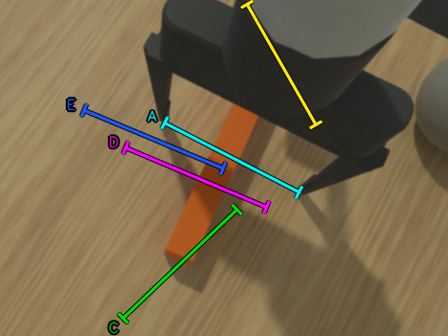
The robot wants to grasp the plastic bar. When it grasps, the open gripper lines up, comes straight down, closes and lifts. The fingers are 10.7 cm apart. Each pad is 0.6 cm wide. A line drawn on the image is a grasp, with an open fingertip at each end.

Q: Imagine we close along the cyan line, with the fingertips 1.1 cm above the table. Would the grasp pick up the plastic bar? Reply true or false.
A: true
